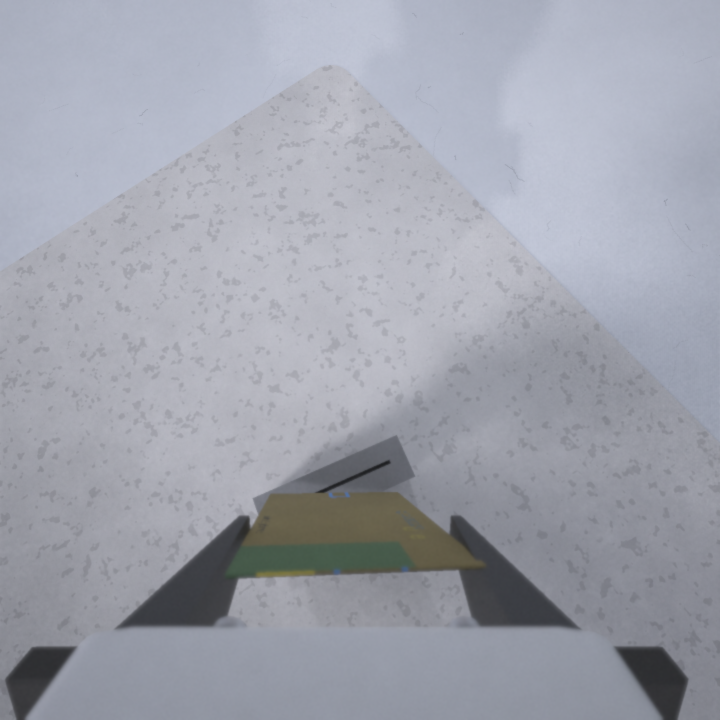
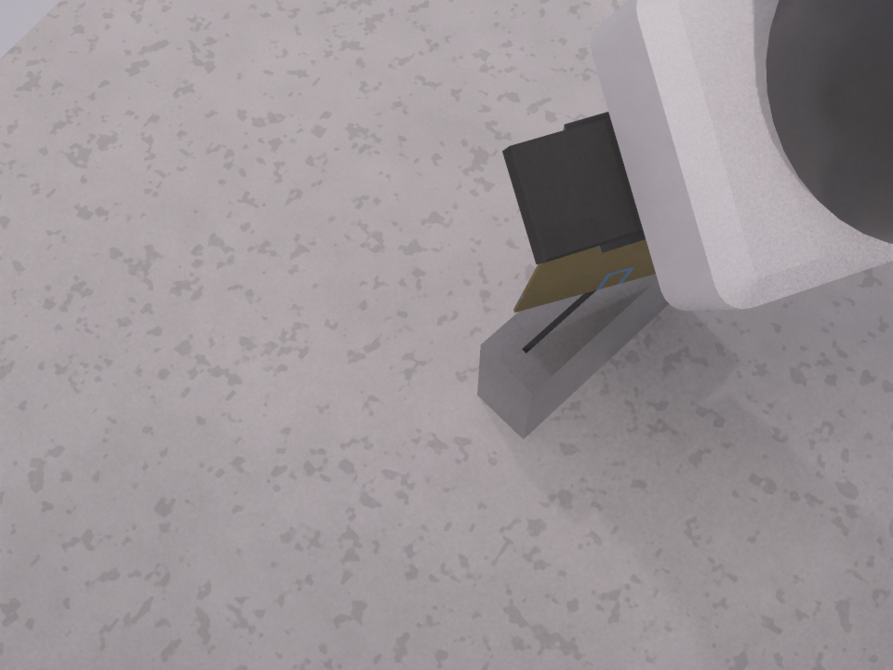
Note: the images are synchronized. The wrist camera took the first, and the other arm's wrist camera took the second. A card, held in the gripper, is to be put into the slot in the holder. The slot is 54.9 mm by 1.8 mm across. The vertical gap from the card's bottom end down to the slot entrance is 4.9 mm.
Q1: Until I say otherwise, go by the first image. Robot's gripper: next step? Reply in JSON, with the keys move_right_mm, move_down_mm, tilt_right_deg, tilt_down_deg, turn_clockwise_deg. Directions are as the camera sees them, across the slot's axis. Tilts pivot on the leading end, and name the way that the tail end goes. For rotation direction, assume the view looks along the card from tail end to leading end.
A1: {"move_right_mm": -1.2, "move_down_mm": -2.5, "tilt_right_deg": -8, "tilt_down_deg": -5, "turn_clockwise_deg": -23}
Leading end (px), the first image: (335, 493)
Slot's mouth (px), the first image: (333, 486)
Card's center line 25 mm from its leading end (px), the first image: (339, 506)
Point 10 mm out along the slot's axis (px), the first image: (331, 488)
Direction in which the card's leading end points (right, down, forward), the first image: [-0.11, 0.14, 0.98]
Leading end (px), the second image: (604, 286)
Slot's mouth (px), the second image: (593, 288)
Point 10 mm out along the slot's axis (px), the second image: (598, 271)
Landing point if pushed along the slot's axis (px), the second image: (601, 295)
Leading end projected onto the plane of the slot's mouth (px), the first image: (335, 492)
